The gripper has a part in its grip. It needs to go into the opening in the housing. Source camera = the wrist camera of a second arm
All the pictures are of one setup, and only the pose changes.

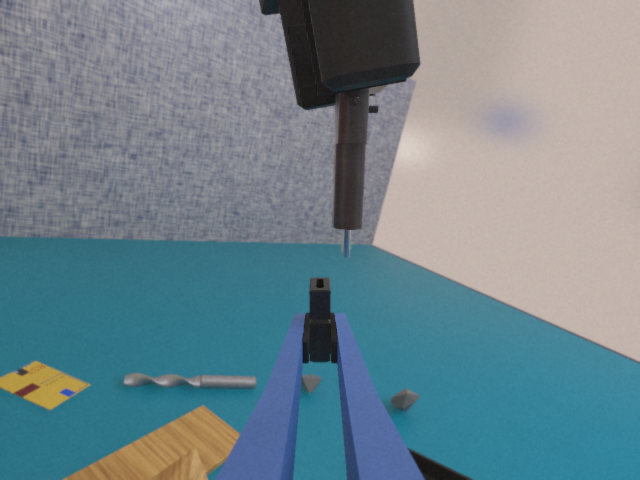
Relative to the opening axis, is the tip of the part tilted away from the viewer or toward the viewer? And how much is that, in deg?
1 degree away
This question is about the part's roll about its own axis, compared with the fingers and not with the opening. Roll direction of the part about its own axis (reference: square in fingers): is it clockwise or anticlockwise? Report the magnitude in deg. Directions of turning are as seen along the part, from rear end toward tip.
11 degrees clockwise
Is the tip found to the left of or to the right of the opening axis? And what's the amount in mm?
7.6 mm right
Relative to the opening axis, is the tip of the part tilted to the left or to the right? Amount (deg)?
1 degree left
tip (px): (345, 254)

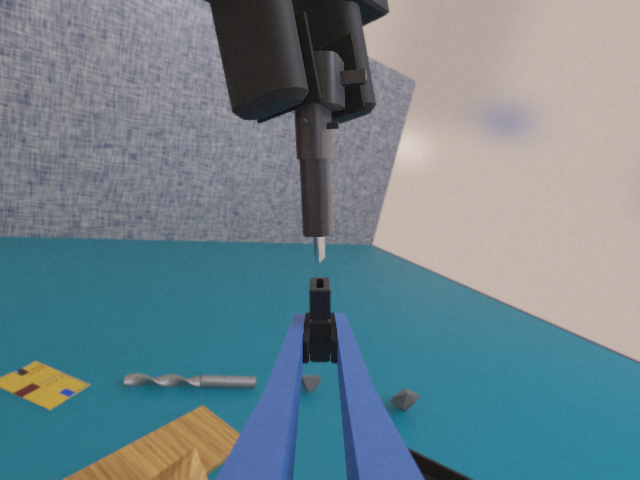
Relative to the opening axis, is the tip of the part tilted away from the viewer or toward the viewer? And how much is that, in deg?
1 degree toward
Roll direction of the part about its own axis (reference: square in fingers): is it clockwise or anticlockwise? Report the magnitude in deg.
22 degrees anticlockwise
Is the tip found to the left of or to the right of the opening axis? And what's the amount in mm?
0.0 mm
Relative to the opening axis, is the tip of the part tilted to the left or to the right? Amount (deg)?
2 degrees right
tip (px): (320, 259)

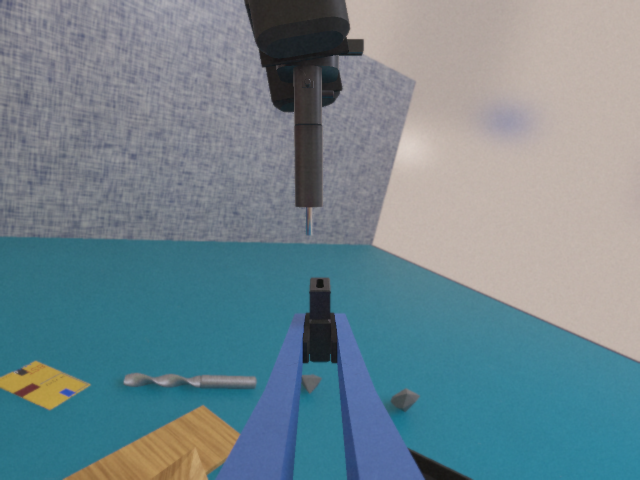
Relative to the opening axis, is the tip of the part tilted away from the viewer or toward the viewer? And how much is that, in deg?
2 degrees toward
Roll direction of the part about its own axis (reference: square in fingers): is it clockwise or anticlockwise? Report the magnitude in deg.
0 degrees
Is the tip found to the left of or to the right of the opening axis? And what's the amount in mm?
3.2 mm left
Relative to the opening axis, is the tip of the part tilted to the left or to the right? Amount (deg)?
0 degrees
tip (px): (309, 233)

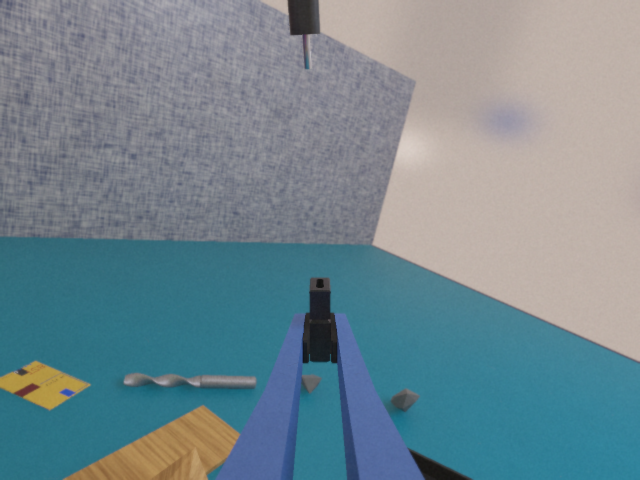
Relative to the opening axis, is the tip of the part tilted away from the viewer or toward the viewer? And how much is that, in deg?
16 degrees away
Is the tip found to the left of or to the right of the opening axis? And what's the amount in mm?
3.3 mm left
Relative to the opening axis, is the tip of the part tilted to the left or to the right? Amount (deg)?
4 degrees right
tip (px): (308, 68)

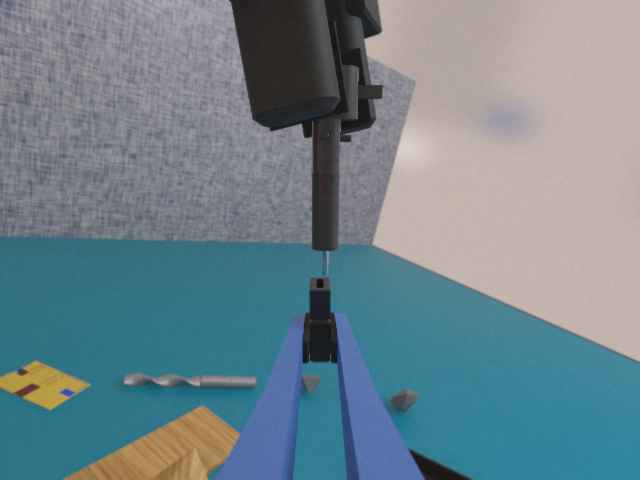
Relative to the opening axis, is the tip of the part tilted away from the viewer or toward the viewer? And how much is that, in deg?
3 degrees away
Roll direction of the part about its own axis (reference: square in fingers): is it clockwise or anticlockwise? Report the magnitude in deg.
21 degrees anticlockwise
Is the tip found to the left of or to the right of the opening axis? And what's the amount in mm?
1.6 mm right
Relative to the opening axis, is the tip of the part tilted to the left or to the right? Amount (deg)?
0 degrees
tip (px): (325, 271)

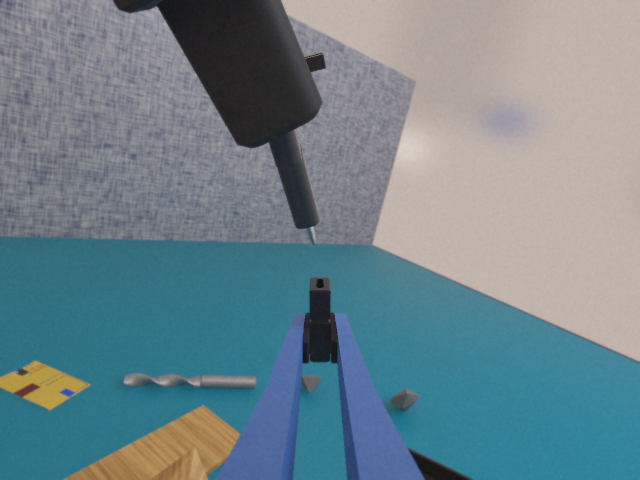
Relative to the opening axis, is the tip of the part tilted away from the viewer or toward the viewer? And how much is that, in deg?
23 degrees away
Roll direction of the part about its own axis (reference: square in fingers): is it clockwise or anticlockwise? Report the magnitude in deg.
7 degrees clockwise
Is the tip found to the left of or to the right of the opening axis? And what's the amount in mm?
2.3 mm left
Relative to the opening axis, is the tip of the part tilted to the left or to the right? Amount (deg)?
13 degrees right
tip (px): (312, 238)

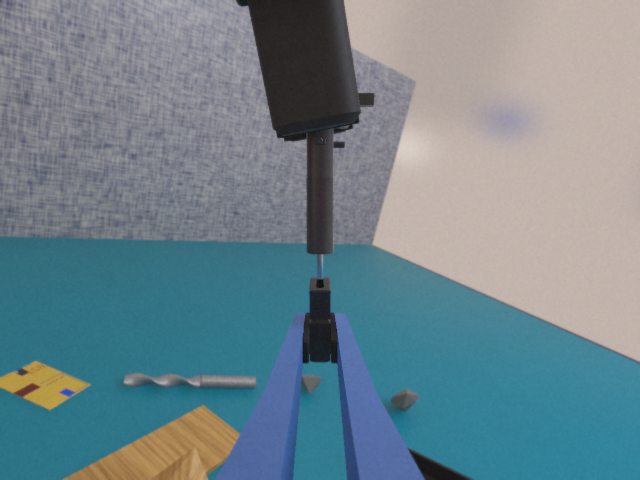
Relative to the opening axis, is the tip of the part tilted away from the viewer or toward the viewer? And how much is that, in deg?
0 degrees
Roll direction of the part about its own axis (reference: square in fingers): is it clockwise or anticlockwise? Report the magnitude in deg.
0 degrees
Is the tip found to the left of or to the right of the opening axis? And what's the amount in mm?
0.0 mm
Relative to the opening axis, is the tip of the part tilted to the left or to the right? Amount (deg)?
0 degrees
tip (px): (320, 275)

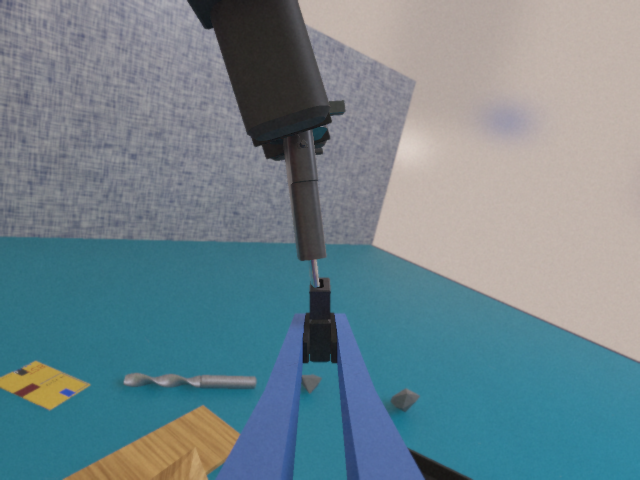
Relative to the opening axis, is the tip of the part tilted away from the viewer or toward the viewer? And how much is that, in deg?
9 degrees toward
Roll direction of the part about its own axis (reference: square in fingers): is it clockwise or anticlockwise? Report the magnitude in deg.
10 degrees anticlockwise
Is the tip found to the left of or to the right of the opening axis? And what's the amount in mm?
1.5 mm left
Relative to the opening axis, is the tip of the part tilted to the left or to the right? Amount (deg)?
7 degrees right
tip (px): (315, 285)
